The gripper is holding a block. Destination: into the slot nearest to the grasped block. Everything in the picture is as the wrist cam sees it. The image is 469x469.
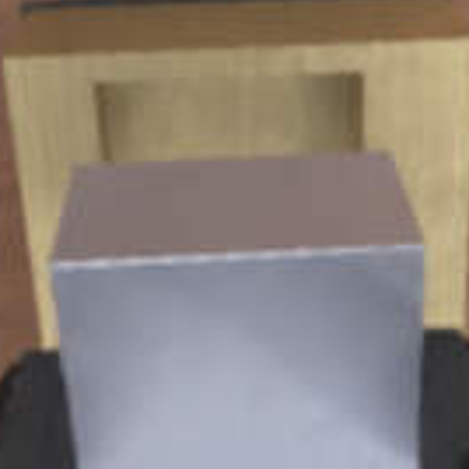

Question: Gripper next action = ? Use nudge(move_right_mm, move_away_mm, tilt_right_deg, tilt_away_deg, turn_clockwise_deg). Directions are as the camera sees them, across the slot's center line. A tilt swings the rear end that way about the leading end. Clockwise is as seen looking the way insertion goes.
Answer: nudge(0.0, -0.1, 0, 0, 0)
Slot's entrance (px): (235, 200)
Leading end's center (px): (240, 295)
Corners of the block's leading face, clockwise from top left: (74, 163), (390, 149), (386, 409), (106, 426)
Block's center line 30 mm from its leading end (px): (246, 401)
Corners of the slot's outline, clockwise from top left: (93, 82), (363, 71), (362, 305), (119, 319)
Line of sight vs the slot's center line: 24°
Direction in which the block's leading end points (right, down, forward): [-0.08, -0.46, 0.89]
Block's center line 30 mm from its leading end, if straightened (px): (246, 401)
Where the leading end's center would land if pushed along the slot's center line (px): (235, 201)
